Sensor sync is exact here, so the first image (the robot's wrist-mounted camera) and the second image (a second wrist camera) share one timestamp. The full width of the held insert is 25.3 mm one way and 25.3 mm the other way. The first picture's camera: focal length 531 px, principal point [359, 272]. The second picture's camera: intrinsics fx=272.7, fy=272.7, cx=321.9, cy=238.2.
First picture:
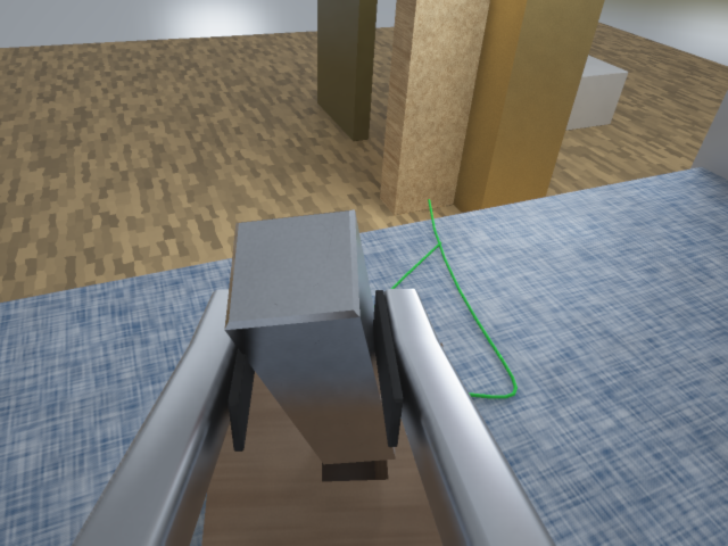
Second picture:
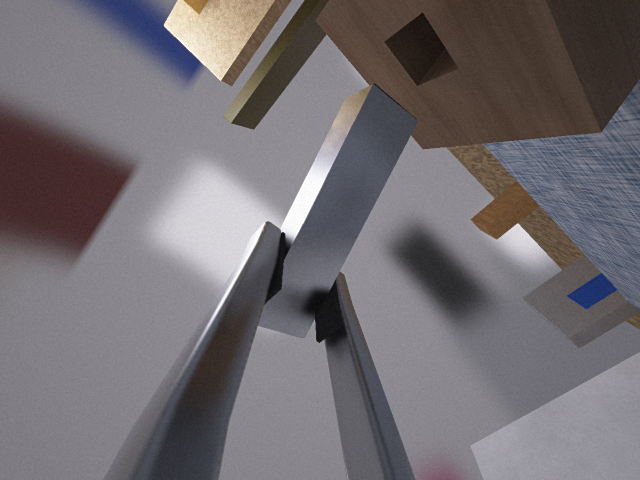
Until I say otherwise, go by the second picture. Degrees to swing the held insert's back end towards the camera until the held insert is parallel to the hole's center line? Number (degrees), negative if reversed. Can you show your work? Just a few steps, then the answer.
If it were straight, the held insert would be seen about 62° from end-on
It's seen about 66° from end-on
Its back end leans 66 - 62 = 4° further from the camera, so its leading end points nearer to the camera
Final answer: 4
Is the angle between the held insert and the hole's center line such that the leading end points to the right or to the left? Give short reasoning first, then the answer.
Leading end at [381, 107]
50 mm back along its center line: [329, 208]
If it were straight, that would be at [313, 197]
The difference has a component of 19.2 px to the right
At about 2.24 px/mm, that's 19.2 / 2.24 = 8.6 mm
Its back end leans asin(8.6 / 50) = 10° that way, so its leading end points to the left
Final answer: left
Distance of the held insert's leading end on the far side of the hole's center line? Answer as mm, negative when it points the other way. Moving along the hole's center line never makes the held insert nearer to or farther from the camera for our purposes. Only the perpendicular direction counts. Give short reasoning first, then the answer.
The second picture: leading end at [381, 107], hole at [419, 54]
The first picture: leading end at [358, 426], hole at [354, 446]
Let g be the gap along the axis, d the offset away from the second picture's camera, and s the offset to the right in the second picture
s ≈ 0.3 mm
In the second picture it looks 23.1 mm out along the axis: 0.79 g + 0.62 d = 23.1
In the first picture it looks 7.1 mm out along the axis: 0.25 g + 0.81 d - 0.53 s = 7.1
Solving: g = 29.3 mm, d = -0.1 mm
Final answer: -0.1
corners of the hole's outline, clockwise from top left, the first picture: [321, 415], [383, 414], [388, 479], [321, 481]
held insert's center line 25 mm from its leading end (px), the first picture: [349, 403]
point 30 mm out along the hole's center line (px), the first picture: [358, 425]
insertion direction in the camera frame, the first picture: [-0.07, 0.53, 0.84]
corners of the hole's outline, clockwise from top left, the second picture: [384, 41], [422, 12], [458, 68], [417, 85]
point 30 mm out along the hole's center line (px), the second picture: [379, 107]
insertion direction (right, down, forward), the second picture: [0.59, -0.80, 0.02]
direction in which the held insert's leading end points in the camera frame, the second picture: [0.46, -0.89, -0.07]
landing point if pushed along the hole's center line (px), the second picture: [420, 54]
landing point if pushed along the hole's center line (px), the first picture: [353, 447]
